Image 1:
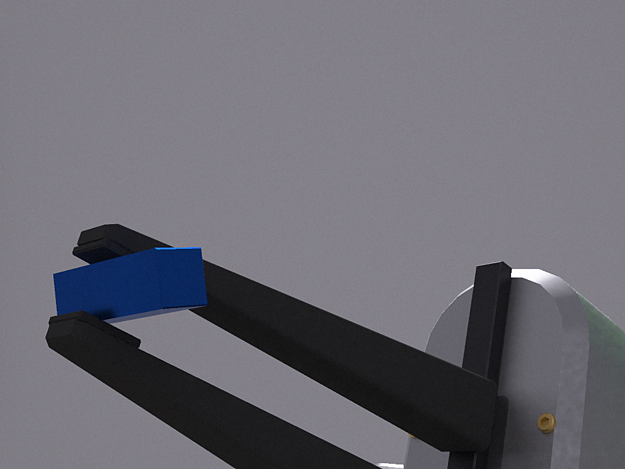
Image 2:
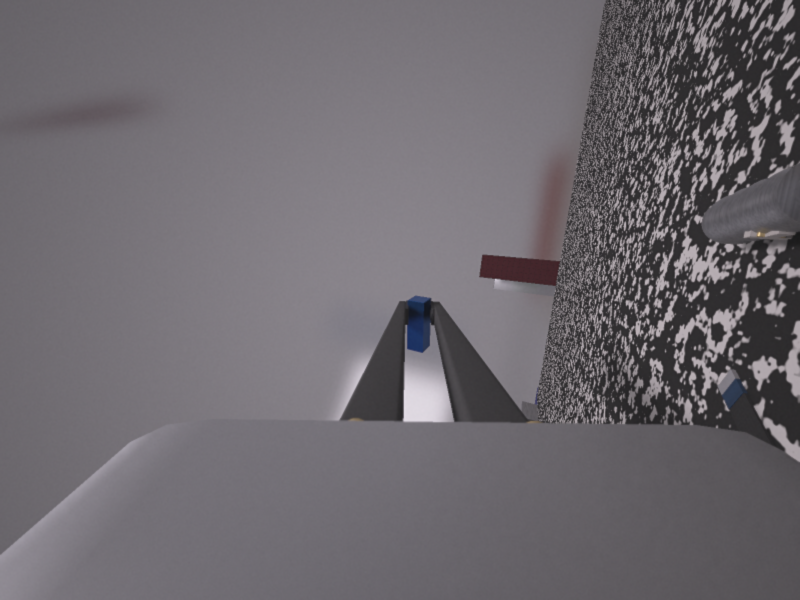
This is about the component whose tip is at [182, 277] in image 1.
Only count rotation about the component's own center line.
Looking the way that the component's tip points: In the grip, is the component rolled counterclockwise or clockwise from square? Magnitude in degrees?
clockwise, 27 deg
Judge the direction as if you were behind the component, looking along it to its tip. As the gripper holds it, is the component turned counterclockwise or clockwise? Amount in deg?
clockwise, 27 deg
